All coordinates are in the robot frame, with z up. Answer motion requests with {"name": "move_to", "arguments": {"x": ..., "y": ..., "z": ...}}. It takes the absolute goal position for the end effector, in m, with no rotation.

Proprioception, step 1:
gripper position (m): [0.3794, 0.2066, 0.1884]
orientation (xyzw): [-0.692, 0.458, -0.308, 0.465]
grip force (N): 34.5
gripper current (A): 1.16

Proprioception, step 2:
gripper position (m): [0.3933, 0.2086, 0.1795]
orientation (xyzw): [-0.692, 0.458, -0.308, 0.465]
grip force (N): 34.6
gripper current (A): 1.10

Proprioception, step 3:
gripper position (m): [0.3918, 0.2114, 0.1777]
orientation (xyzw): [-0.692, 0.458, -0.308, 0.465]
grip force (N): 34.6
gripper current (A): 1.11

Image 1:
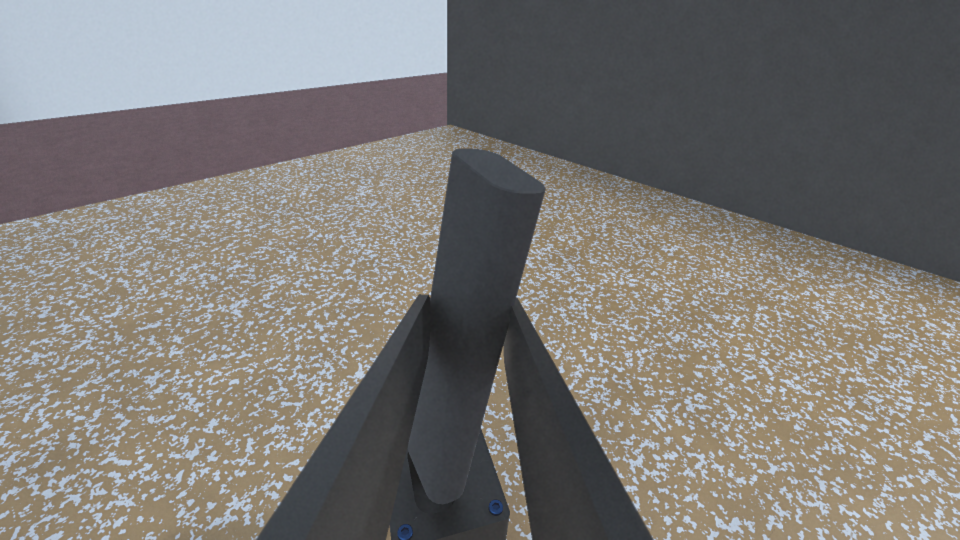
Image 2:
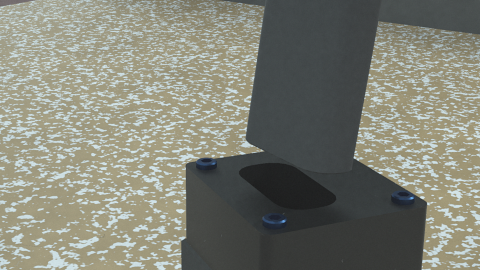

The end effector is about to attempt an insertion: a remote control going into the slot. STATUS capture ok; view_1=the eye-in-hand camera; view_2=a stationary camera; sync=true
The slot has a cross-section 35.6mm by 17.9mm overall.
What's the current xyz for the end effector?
[0.3918, 0.2114, 0.1777]
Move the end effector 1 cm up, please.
{"name": "move_to", "arguments": {"x": 0.3918, "y": 0.2114, "z": 0.1877}}
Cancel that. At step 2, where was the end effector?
[0.3933, 0.2086, 0.1795]
